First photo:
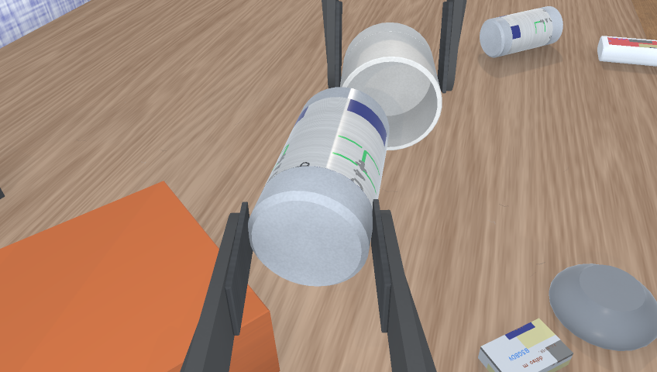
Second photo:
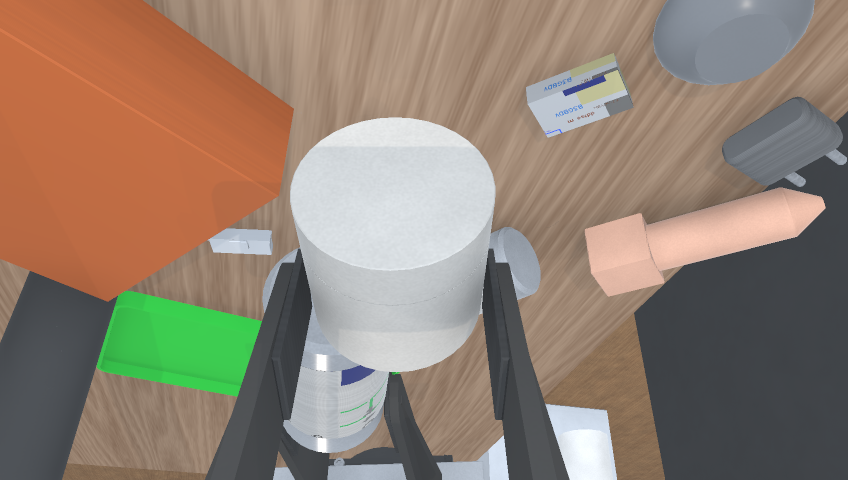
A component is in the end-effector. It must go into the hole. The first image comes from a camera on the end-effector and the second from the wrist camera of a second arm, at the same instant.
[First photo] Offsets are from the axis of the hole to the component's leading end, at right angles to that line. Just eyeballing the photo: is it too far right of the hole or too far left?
It's too far left.

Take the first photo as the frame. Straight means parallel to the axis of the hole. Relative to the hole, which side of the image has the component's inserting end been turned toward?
Right

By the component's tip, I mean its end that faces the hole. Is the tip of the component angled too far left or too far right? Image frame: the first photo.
Too far right

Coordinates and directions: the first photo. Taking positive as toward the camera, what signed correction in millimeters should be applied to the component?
+6.7 mm
